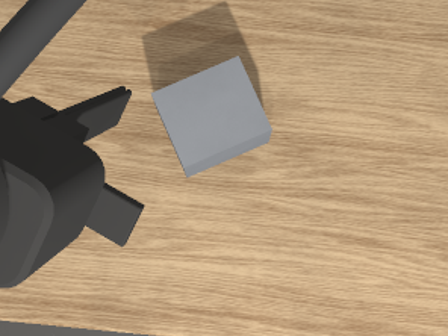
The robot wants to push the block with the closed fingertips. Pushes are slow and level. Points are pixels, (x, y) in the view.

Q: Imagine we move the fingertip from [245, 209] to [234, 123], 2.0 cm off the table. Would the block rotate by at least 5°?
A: Yes.
